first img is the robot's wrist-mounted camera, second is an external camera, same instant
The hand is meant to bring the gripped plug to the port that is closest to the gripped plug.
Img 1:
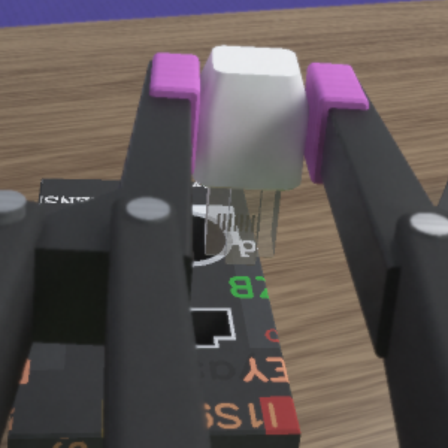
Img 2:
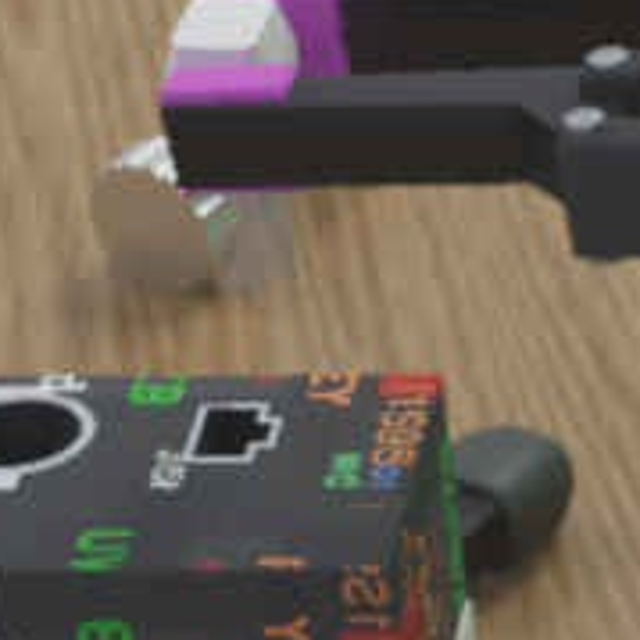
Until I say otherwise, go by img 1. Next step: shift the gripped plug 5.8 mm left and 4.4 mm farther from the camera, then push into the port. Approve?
Not yet. Twist the gripped plug 4° counterclockwise, as seen from its upper end. Then make that move, and push it straight in.
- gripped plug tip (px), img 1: [238, 245]
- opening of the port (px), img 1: [197, 323]
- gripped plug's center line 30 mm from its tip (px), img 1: [252, 86]
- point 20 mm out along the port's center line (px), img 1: [206, 231]
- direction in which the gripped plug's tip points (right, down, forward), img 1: [-0.07, 0.93, 0.35]
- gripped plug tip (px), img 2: [256, 267]
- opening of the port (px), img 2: [226, 432]
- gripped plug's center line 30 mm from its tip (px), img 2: [228, 55]
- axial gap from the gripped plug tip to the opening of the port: 21.1 mm
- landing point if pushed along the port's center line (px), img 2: [275, 412]
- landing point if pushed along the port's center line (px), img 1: [227, 344]
